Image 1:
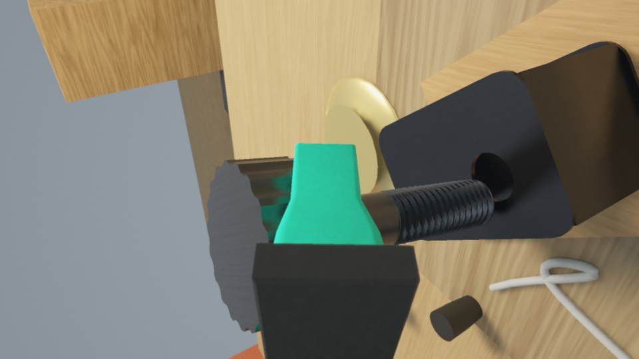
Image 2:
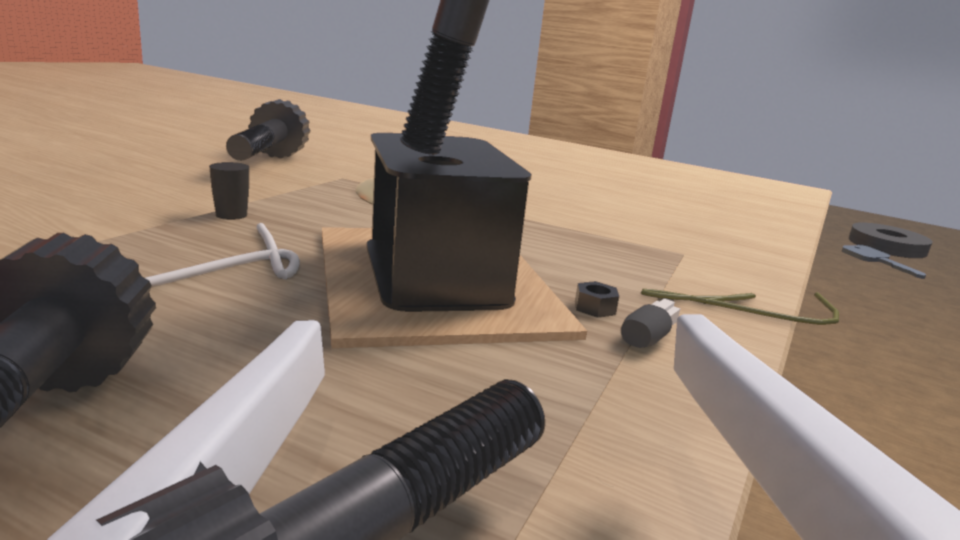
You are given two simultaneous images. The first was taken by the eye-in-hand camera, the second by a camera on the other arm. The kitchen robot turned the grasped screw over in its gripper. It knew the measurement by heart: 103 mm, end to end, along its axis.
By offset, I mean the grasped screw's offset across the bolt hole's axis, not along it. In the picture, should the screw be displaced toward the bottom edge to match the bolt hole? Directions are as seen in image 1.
No

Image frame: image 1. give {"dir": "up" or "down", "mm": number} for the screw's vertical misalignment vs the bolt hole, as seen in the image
{"dir": "down", "mm": 6.4}

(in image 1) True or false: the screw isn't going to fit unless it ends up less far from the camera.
True

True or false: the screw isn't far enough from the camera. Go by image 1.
False

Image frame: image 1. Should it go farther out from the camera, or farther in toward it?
Farther in toward the camera, 10.3 mm.

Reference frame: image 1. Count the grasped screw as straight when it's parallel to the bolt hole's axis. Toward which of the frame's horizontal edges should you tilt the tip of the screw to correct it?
Toward the top edge

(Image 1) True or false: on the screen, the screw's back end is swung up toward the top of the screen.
True

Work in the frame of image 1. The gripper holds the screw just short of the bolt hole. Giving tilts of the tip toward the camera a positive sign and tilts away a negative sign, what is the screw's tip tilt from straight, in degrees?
-10°

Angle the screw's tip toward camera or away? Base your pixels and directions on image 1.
toward
